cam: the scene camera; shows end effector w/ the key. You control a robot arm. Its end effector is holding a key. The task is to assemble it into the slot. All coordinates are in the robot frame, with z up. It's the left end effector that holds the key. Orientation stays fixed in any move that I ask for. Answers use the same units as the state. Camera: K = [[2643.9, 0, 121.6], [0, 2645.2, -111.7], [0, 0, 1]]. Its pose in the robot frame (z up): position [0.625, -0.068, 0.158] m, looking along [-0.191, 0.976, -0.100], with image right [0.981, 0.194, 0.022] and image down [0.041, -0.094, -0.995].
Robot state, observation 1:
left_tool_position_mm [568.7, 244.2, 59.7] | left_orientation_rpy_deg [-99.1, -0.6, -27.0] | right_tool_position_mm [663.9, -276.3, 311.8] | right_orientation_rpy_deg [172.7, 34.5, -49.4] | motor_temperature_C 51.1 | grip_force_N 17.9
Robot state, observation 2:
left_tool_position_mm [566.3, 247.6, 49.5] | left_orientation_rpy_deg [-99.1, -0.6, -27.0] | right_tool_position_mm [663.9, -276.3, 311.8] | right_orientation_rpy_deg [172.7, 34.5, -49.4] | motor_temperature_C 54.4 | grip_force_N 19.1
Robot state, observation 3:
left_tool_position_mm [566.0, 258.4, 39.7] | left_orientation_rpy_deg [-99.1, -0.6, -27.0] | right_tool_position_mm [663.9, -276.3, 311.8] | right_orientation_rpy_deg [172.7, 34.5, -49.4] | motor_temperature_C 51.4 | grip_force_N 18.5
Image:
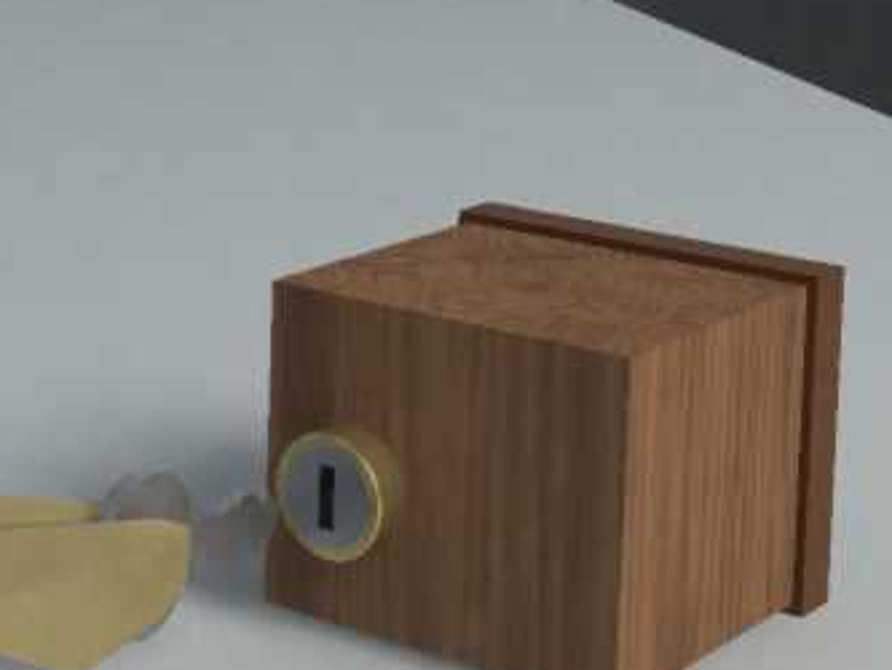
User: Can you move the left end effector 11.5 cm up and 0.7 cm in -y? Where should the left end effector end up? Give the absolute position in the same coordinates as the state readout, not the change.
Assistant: [566.0, 251.4, 154.7]
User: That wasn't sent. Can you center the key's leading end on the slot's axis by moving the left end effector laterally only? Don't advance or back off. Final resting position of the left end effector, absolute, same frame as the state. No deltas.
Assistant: [567.2, 257.7, 39.4]
